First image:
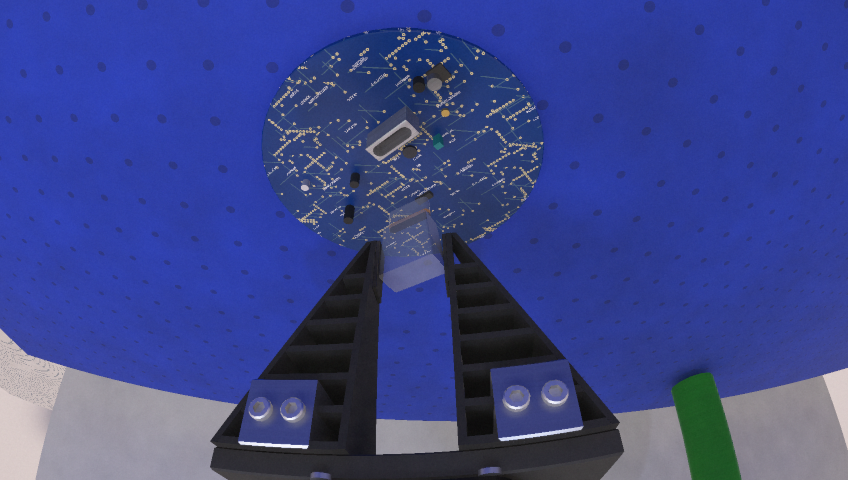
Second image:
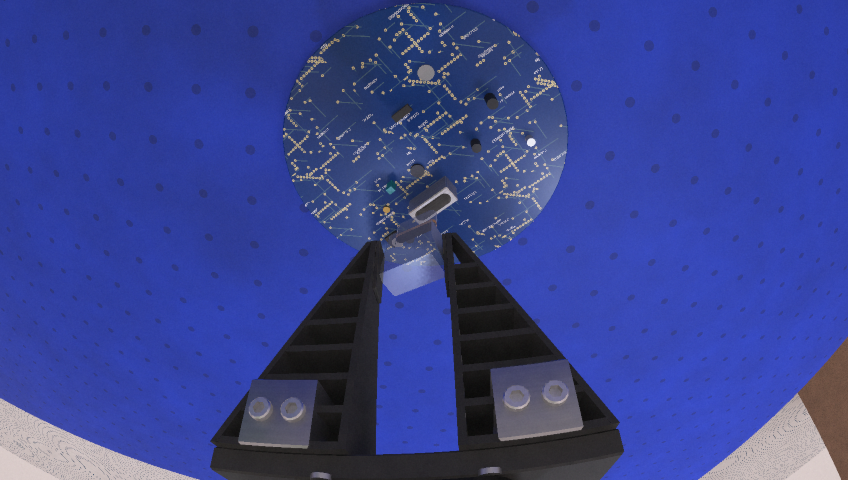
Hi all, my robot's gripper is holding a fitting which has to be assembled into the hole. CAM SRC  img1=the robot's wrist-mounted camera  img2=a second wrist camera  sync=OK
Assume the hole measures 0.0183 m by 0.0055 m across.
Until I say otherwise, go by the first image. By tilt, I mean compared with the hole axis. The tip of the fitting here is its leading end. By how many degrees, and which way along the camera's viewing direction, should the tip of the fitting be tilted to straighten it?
2° toward the camera

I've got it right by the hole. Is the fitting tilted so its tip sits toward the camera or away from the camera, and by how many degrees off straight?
Tip away from the camera, 2°

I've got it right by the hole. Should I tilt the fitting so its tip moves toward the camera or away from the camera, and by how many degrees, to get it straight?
Tip toward the camera, 2°

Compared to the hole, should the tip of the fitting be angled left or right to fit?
Right.

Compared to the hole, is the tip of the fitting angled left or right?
Left.

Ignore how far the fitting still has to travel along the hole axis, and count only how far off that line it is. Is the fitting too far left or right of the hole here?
right

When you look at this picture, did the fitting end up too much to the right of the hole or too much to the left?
right

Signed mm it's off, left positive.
-6.7 mm

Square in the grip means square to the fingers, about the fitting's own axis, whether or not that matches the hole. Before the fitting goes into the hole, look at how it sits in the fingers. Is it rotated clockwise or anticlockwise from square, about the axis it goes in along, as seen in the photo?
It's rotated anticlockwise from square.

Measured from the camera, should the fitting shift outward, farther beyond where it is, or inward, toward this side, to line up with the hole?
Inward

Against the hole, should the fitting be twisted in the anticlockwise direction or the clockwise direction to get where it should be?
anticlockwise
